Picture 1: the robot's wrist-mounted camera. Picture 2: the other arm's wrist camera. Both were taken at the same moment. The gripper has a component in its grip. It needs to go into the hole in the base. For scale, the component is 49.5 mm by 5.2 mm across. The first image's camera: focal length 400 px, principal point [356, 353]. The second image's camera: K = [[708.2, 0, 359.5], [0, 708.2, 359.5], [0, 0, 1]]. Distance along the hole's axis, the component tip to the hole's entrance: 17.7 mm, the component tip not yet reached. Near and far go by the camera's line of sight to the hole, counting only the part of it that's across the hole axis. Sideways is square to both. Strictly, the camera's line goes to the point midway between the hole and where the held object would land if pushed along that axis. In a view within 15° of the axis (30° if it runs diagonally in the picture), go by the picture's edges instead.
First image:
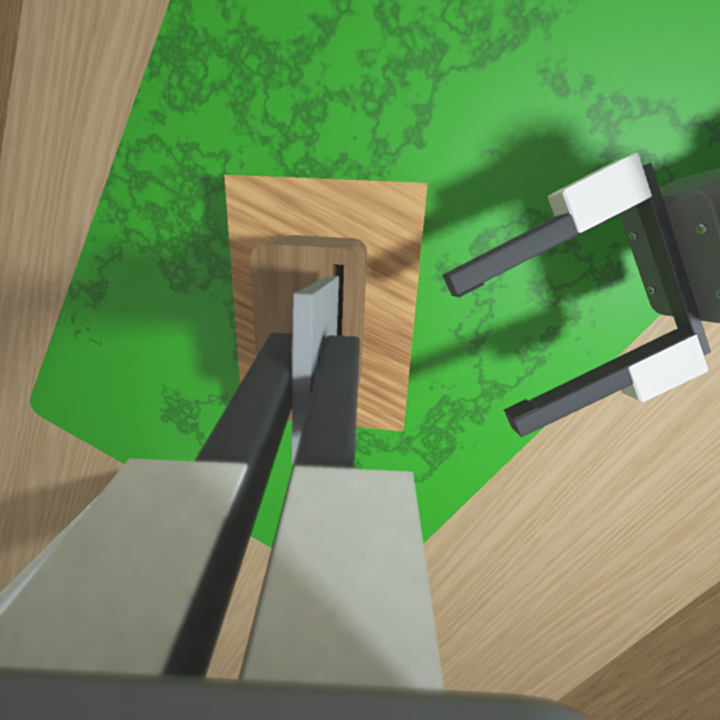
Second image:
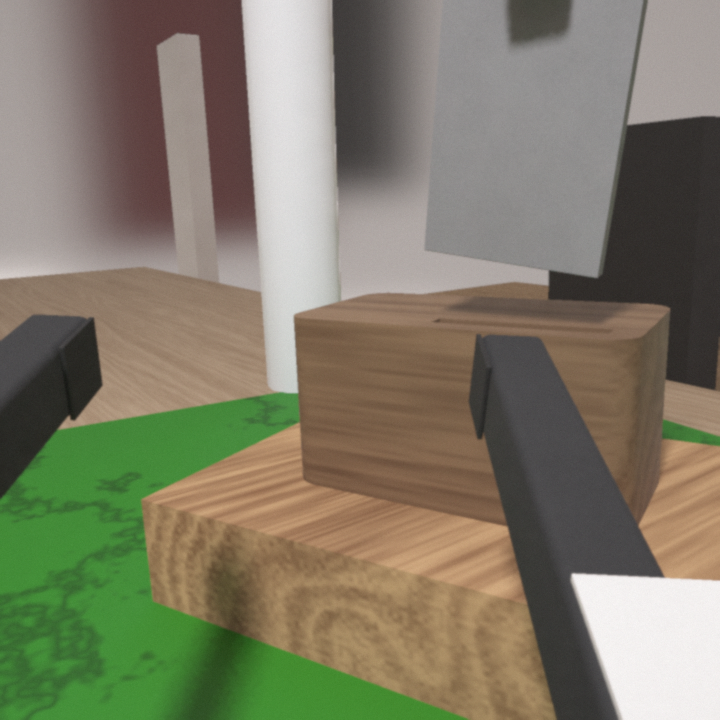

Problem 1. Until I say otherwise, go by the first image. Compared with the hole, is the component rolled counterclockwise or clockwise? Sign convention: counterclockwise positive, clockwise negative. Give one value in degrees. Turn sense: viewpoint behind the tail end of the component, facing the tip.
0
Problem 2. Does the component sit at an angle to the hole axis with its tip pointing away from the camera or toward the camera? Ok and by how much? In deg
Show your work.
If it were straight, the component would be seen about 20° from end-on
It's seen about 11° from end-on
Its tail end leans 20 - 11 = 9° toward the camera, so its tip points away from the camera
So: 9° away
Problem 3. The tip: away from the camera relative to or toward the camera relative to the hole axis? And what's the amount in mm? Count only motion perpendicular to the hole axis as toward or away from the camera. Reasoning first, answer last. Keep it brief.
The first image: tip at [331, 324], hole at [337, 310]
The second image: tip at [508, 261], hole at [517, 325]
Let g be the gap along the axis, d the offset away from the first image's camera, and s the offset to the right in the first image
s ≈ 1.3 mm
In the first image it looks 7.7 mm out along the axis: 0.3 g + 0.95 d - 0.01 s = 7.7
In the second image it looks 17.5 mm out along the axis: 0.98 g + 0.13 d - 0.13 s = 17.5
Solving: g = 17.7 mm, d = 2.5 mm
So: 2.5 mm away
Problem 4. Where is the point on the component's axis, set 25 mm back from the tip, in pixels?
[327, 333]
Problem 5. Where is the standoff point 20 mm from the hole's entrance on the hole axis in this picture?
[331, 320]
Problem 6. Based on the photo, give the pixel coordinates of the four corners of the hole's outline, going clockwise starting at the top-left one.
[332, 263], [344, 264], [341, 352], [330, 352]
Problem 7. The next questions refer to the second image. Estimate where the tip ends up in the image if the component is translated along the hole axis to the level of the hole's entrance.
[508, 324]
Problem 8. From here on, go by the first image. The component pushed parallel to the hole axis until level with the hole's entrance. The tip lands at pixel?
[337, 315]
